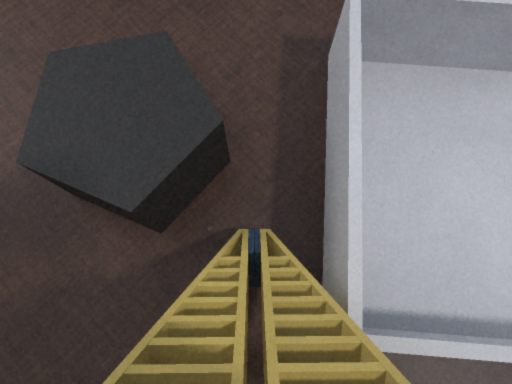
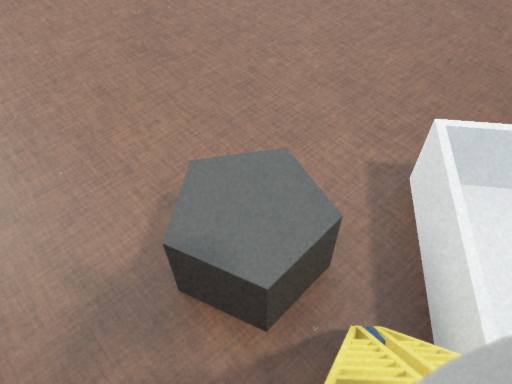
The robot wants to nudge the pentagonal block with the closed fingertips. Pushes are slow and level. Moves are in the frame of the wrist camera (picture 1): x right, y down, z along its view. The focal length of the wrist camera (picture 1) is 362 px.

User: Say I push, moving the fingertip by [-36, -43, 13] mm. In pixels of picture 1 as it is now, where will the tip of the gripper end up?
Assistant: [168, 136]

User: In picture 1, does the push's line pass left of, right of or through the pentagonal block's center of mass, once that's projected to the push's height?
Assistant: Right of it

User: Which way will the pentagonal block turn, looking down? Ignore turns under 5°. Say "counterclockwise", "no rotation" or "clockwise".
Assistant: counterclockwise
